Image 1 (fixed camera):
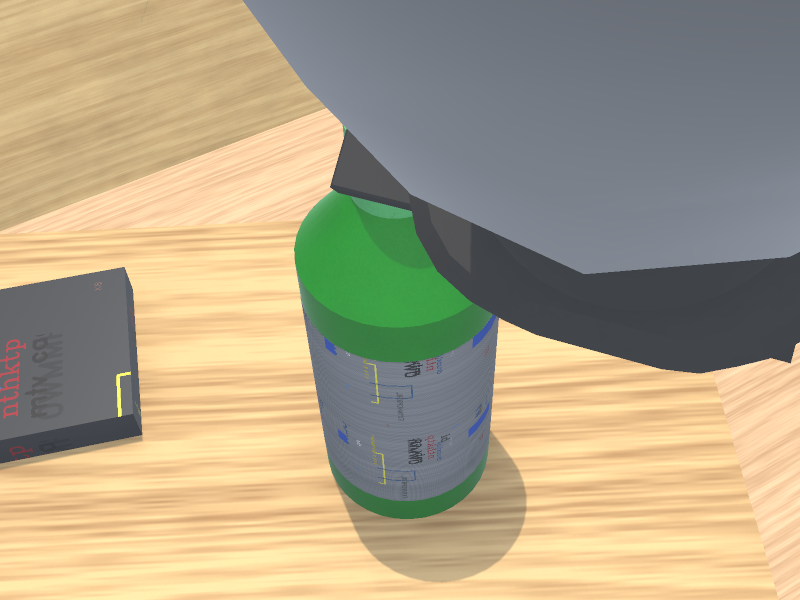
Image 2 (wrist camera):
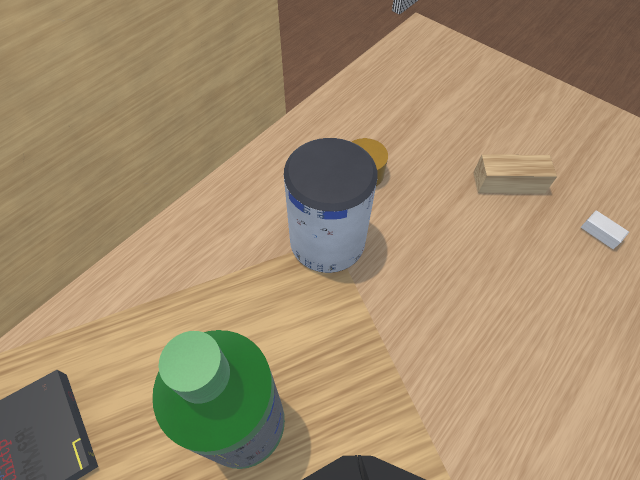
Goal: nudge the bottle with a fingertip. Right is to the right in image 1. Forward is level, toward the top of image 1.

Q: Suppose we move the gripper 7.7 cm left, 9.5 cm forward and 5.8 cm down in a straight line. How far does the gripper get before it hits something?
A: About 7.3 cm
